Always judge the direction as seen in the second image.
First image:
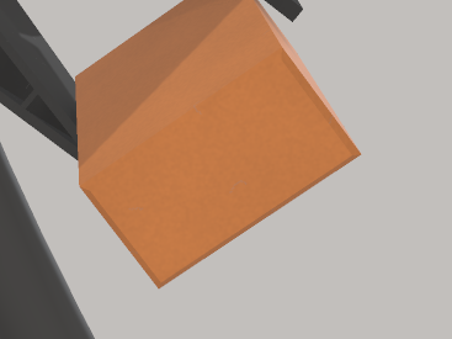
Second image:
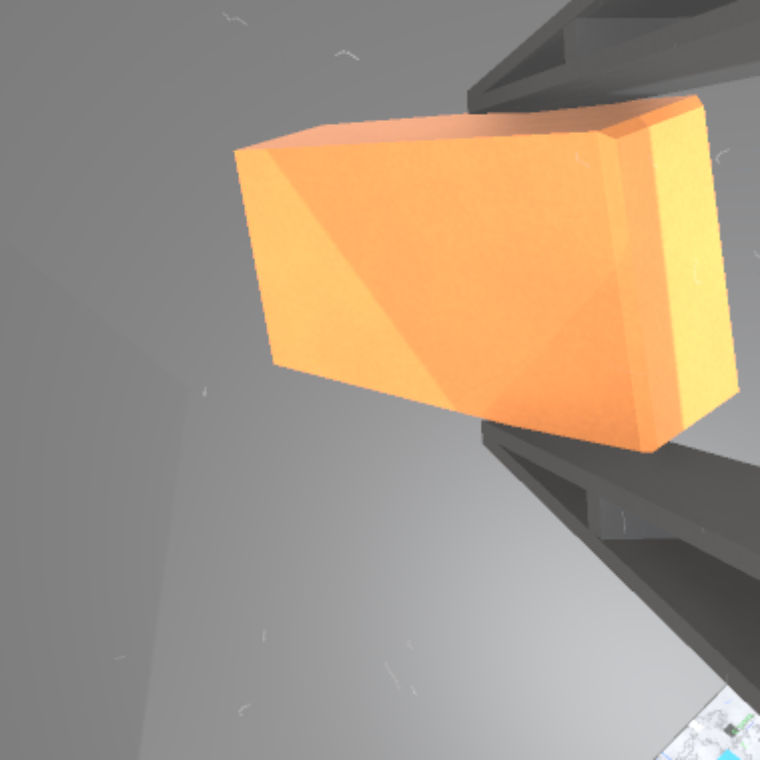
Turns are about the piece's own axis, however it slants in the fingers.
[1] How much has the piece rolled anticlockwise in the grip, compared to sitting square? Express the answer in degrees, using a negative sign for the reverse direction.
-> 14
